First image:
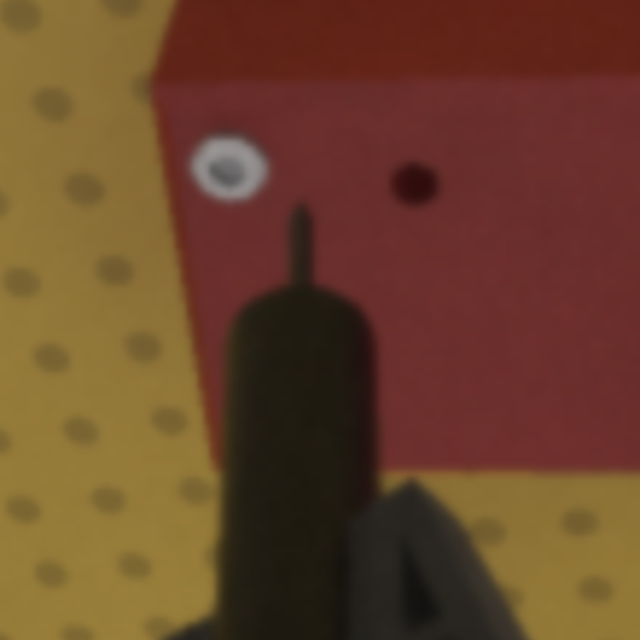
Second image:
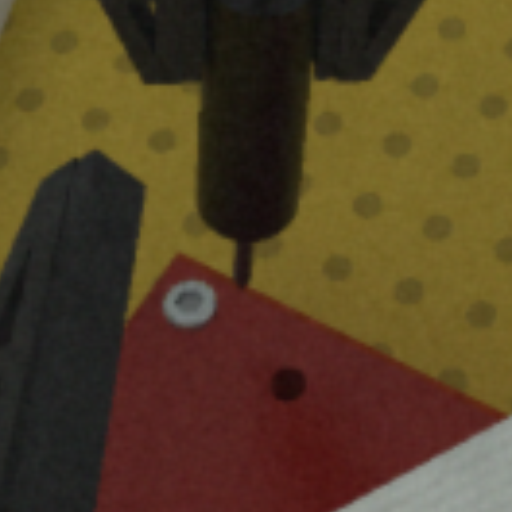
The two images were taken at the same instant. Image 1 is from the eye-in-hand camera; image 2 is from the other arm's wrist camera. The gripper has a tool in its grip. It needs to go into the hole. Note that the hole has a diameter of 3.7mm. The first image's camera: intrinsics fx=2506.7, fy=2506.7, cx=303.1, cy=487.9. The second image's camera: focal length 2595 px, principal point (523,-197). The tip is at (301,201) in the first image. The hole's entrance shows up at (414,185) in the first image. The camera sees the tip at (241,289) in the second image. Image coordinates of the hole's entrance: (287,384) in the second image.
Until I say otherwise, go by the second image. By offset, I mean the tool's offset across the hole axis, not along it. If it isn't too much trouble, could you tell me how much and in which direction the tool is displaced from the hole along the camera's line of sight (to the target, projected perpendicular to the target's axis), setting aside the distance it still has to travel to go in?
7.5 mm away from the camera
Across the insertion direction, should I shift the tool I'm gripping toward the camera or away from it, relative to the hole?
I should shift it toward the camera.
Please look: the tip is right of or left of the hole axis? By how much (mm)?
left, 2.3 mm
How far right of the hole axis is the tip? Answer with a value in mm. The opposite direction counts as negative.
-2.3
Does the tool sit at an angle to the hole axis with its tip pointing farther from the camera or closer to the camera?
farther
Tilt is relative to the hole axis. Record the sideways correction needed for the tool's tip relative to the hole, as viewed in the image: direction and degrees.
Right, 8.2°
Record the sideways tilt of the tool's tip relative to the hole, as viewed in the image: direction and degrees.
Left, 8.2°
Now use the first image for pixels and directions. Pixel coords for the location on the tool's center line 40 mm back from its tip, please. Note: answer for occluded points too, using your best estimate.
(300,575)
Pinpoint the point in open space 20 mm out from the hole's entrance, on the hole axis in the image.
(385,362)
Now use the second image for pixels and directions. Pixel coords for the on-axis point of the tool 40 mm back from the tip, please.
(256,64)
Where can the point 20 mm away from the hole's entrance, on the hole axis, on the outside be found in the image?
(265,283)
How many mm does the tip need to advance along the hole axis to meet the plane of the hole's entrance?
7.1 mm
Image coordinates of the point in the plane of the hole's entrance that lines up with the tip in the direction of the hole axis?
(249,324)
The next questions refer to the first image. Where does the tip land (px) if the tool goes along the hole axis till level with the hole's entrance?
(314,142)
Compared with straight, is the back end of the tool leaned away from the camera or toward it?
Toward the camera
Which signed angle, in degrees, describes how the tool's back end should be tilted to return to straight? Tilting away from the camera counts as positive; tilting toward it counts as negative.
+5.6°
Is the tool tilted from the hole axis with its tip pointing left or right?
left
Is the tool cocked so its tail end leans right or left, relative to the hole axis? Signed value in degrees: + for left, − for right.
-6.5
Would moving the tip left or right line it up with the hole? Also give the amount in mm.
right, 7.6 mm
